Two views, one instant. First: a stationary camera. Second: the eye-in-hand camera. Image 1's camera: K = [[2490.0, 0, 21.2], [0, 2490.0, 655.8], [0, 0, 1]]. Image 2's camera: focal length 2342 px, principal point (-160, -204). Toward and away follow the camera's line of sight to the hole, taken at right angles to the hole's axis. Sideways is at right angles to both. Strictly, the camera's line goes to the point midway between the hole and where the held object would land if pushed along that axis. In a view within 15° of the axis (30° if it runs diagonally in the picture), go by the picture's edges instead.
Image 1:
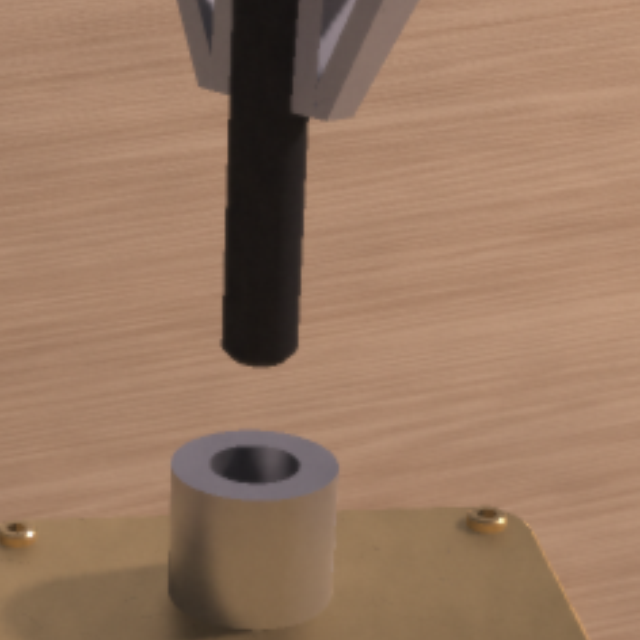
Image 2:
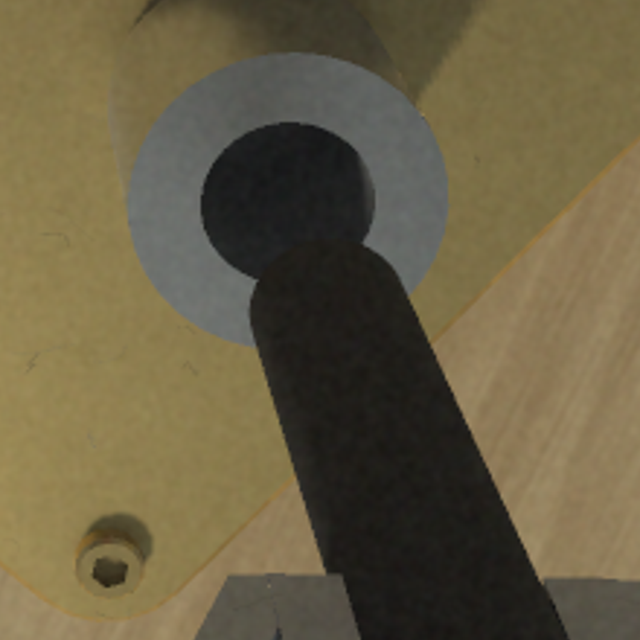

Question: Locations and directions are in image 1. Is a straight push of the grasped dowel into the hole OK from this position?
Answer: Yes. It's lined up and straight, so guide it straight in.
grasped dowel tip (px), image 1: (259, 356)
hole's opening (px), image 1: (254, 464)
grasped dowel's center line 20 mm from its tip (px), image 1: (266, 173)
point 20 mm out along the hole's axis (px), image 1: (261, 289)
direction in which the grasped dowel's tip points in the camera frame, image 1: [0.01, 0.87, 0.49]
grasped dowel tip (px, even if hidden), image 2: (324, 301)
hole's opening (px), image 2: (287, 203)
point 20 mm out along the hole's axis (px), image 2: (350, 369)
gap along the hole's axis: 12 mm
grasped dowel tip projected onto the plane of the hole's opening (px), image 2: (287, 204)
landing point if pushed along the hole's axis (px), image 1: (254, 464)
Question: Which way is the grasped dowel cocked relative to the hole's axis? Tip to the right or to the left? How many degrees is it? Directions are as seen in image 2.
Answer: 0 degrees
